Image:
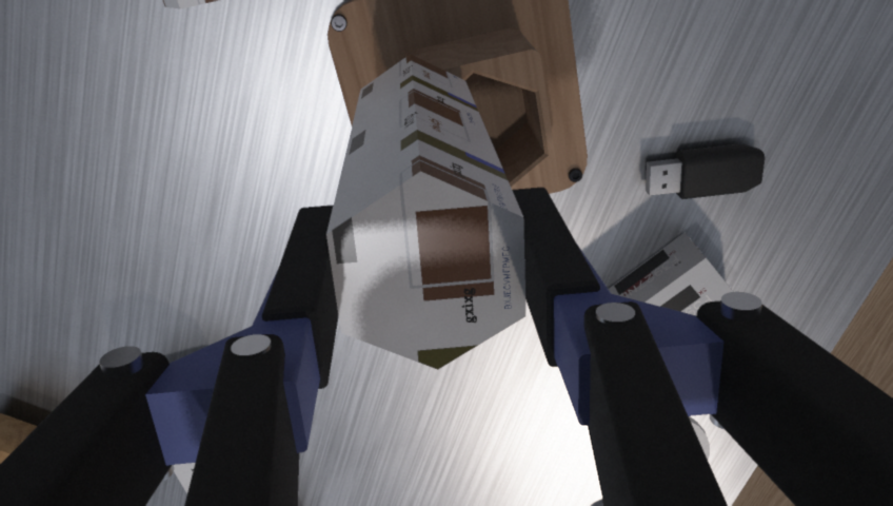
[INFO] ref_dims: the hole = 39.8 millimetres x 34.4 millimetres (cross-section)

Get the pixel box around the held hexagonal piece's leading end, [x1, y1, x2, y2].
[361, 57, 468, 168]
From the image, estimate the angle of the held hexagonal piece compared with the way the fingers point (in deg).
0°
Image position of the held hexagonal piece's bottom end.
[415, 114]
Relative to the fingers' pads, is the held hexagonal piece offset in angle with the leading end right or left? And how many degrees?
0°
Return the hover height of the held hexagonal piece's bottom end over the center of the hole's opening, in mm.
2 mm
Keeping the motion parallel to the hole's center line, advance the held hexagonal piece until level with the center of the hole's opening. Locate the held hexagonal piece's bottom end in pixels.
[415, 112]
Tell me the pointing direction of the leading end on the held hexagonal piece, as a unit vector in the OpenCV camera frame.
[-0.06, -0.41, 0.91]
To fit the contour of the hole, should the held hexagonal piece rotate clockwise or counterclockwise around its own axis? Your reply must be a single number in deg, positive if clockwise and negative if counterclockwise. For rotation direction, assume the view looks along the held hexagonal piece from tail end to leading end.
-8
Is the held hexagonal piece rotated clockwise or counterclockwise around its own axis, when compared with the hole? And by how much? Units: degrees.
clockwise, 8°
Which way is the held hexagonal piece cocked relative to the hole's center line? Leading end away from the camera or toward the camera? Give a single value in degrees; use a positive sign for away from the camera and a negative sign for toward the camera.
3
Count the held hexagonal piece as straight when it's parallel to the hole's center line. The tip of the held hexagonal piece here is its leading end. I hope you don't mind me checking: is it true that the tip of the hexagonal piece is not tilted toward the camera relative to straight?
Yes
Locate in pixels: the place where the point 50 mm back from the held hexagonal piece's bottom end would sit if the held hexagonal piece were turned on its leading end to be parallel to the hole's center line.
[422, 176]
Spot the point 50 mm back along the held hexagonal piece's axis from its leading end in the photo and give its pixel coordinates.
[420, 165]
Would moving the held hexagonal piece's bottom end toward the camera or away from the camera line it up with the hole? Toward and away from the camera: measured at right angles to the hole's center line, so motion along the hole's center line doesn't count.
away
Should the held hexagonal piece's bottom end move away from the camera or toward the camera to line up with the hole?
away
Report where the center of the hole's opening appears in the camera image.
[485, 136]
